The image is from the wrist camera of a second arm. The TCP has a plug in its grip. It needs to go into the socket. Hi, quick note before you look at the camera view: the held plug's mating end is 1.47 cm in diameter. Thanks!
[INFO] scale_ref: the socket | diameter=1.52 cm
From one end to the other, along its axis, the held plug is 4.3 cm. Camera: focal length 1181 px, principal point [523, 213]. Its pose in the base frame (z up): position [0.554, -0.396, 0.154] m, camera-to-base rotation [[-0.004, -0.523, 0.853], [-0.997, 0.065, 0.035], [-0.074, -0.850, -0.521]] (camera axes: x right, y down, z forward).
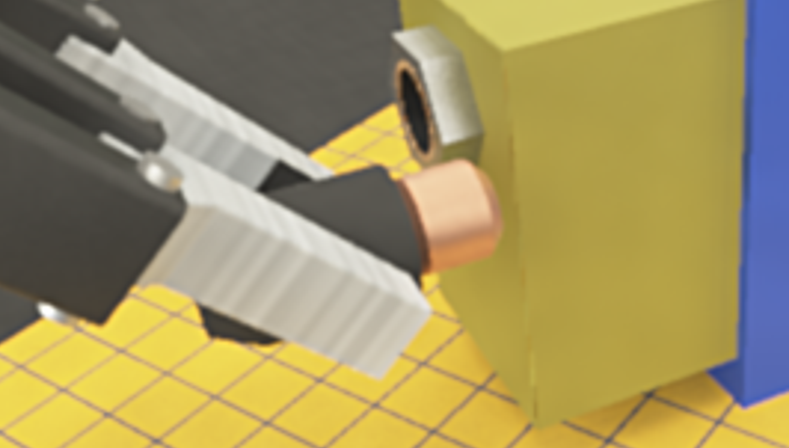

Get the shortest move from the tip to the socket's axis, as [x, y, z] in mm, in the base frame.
[31.2, 14.1, 0.2]
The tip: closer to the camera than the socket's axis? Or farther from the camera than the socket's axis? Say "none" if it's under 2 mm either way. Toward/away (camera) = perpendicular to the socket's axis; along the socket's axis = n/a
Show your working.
Tip at [488, 204], socket at [414, 111]
Gap along the axis ≈ 1.1 mm
Pushed straight in, it lands at [495, 202]
Its miss has a component of 52.4 px closer to the camera
Scale that way ≈ 1.77 px/mm
Offset = 52.4 / 1.77 = 29.6 mm
Final answer: closer
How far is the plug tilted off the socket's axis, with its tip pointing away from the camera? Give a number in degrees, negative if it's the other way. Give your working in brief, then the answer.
If it were straight, the plug would be seen about 73° from end-on
It's seen about 73° from end-on
Its rear end leans 73 - 73 = 0°
Final answer: 0
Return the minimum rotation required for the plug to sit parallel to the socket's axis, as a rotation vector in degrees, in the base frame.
[0, 0, 0]
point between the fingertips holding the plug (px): [357, 268]
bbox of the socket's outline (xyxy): [398, 67, 431, 155]
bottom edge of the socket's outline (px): [427, 155]
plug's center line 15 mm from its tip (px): [390, 233]
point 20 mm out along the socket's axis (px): [299, 141]
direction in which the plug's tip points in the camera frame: [0.91, -0.27, 0.32]
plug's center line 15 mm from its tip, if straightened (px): [390, 233]
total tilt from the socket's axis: 0 degrees
